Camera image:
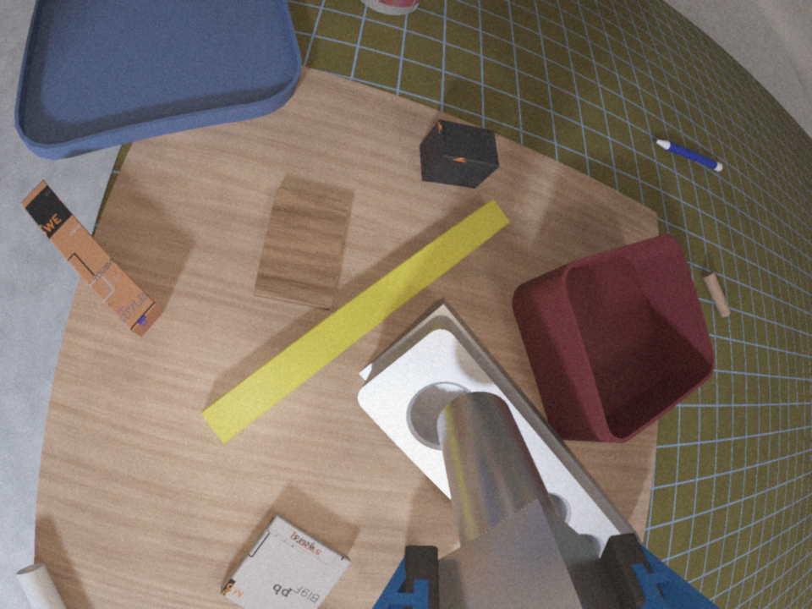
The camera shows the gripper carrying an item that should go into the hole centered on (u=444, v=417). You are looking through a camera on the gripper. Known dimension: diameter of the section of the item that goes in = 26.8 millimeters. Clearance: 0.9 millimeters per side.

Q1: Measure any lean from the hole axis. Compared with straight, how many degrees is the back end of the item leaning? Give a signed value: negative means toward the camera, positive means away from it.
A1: +11°
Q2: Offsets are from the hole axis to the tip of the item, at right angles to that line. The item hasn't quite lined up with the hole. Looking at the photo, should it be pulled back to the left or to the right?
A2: It should be pulled back to the left.
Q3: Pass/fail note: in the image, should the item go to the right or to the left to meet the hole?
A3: To the left
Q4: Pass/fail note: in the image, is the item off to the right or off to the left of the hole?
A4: Off to the right
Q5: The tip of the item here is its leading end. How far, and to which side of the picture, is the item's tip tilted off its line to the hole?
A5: 7° to the left
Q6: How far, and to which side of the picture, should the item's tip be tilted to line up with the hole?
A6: 7° to the right
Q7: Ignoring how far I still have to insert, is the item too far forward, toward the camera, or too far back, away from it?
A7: It's too far forward.
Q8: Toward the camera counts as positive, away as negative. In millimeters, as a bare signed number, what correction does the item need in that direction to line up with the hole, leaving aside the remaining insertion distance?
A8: -9.6
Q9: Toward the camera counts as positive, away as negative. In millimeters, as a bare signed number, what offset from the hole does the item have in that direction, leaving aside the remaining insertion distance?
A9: 9.6
